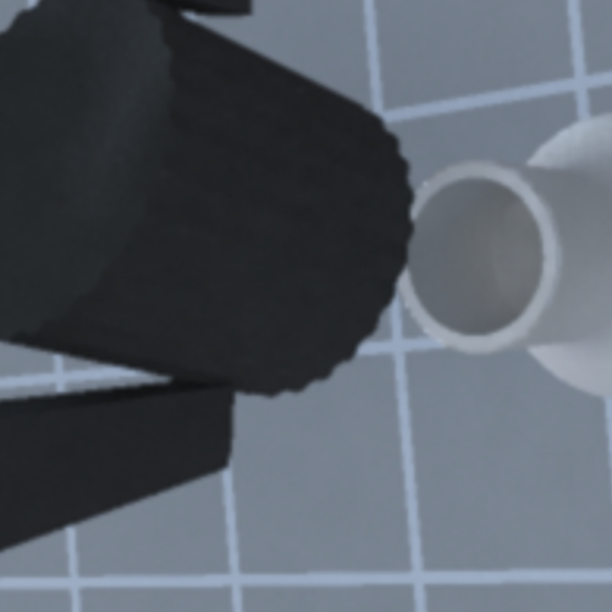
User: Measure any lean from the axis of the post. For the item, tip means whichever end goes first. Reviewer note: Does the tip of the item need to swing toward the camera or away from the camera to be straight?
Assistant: The tip needs to swing 6.8° away from the camera.
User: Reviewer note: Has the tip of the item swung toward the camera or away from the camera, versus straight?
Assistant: The tip has swung 6.8° toward the camera.
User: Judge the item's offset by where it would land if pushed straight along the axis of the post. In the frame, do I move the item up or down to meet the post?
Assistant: down
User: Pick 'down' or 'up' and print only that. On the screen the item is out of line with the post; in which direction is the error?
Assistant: up
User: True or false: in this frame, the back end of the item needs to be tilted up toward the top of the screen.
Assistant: False
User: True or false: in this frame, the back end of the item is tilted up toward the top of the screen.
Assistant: True
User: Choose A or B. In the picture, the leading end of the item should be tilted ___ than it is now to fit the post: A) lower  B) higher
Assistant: B
